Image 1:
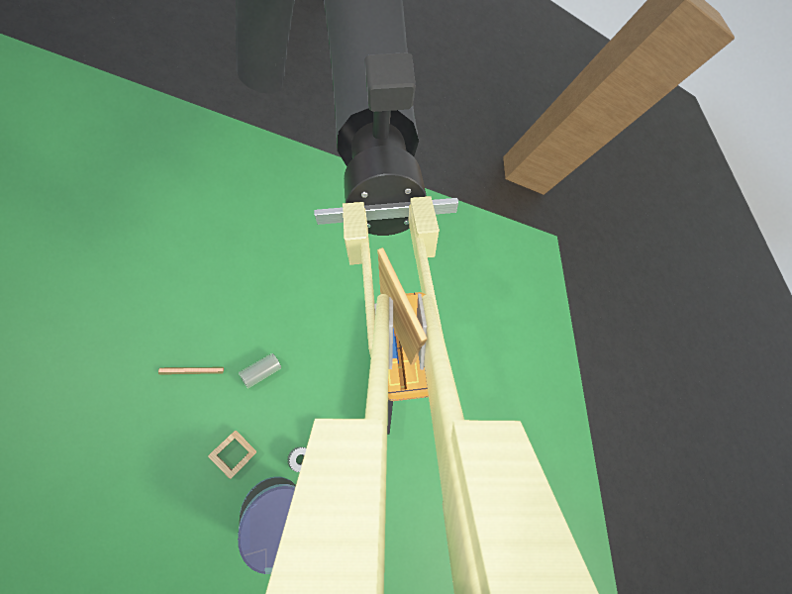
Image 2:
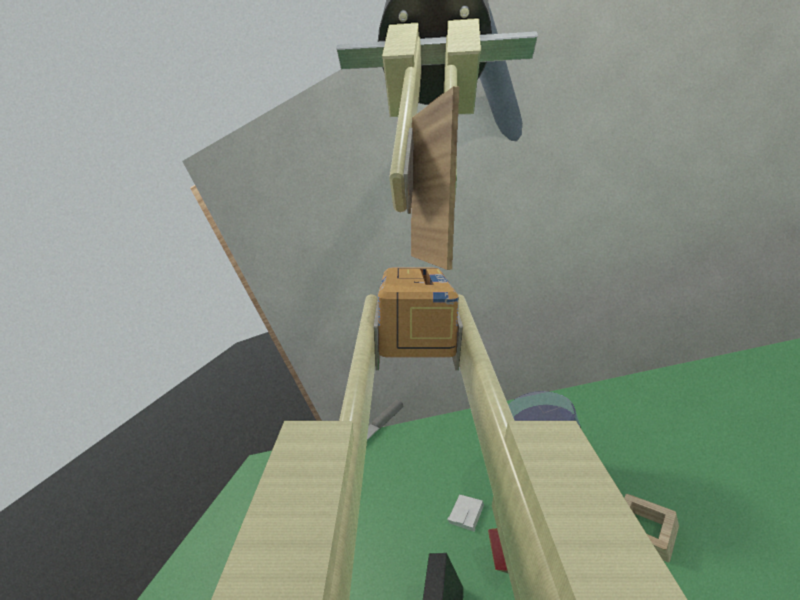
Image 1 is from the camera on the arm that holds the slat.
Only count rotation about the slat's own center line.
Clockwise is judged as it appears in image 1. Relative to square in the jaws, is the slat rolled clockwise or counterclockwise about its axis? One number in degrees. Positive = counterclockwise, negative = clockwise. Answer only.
+25
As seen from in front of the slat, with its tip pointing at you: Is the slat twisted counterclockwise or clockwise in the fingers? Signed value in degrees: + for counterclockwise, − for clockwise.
-25
